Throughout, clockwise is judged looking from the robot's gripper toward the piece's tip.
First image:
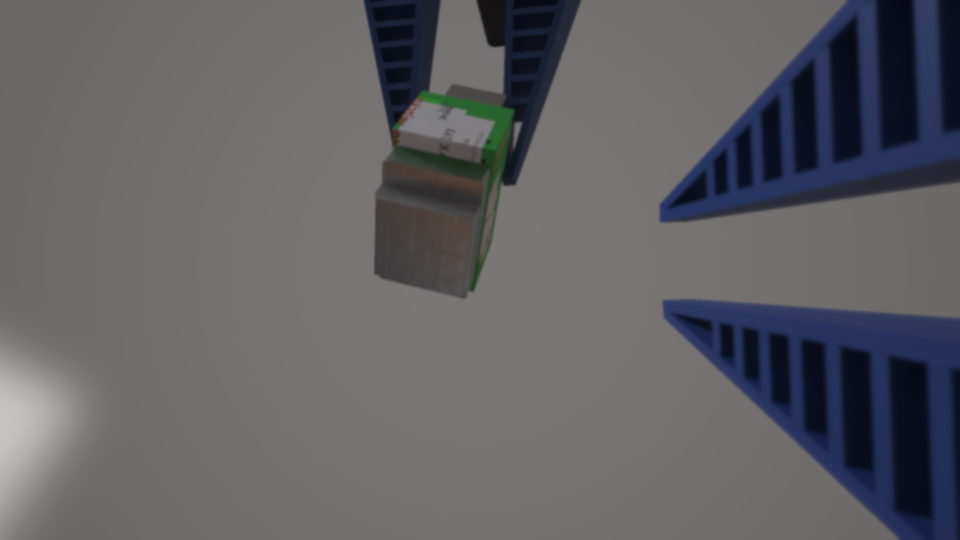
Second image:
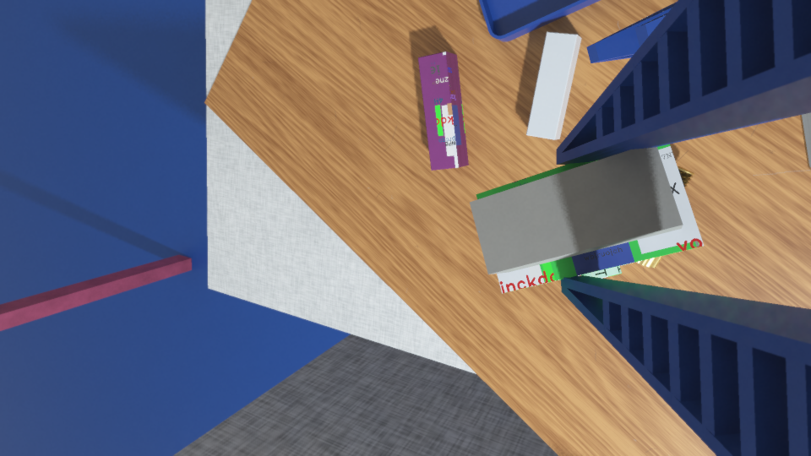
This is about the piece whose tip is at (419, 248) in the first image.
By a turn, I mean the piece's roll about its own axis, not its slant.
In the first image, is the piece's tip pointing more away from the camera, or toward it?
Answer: Toward
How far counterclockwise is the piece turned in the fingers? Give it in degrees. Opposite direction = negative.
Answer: +14.3
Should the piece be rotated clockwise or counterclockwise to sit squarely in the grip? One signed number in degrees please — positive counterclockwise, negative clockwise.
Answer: -14.3
